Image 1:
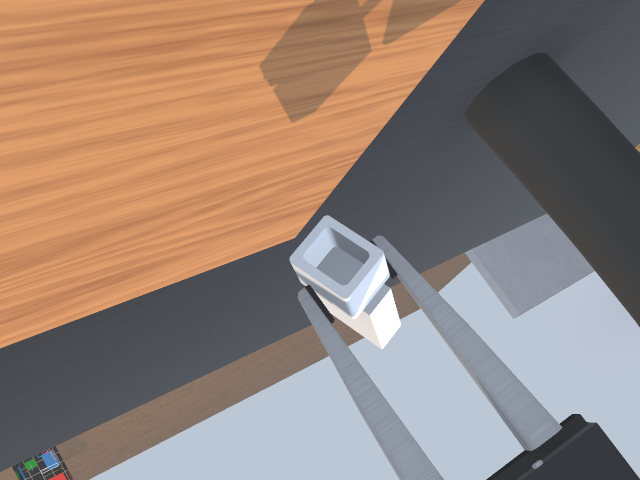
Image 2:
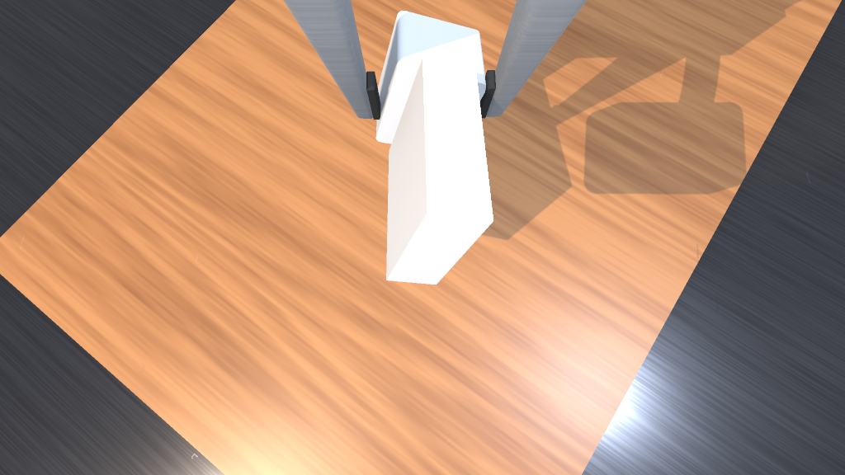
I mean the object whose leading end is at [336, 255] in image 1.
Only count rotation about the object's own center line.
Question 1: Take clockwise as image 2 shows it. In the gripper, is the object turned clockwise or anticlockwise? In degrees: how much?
Clockwise, 17°
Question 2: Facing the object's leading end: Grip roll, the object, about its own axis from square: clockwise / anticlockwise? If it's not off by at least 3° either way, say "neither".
Anticlockwise
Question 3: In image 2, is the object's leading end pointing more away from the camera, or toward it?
Away
